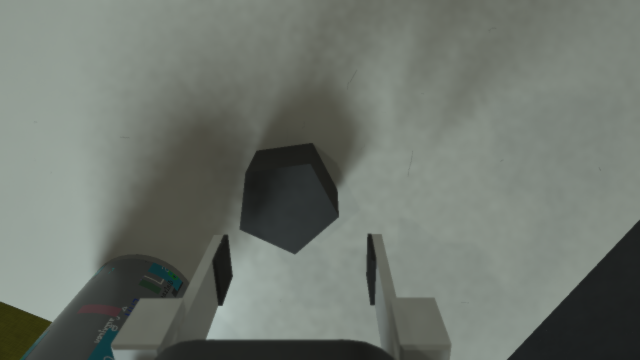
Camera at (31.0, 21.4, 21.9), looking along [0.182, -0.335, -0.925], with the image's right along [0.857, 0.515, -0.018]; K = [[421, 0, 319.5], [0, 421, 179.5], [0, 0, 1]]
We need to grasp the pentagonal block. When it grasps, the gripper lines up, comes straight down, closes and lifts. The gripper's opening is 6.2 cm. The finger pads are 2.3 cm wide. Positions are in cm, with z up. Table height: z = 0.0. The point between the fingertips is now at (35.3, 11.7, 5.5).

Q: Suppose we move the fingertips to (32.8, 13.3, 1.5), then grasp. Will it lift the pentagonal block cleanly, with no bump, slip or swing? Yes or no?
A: Yes
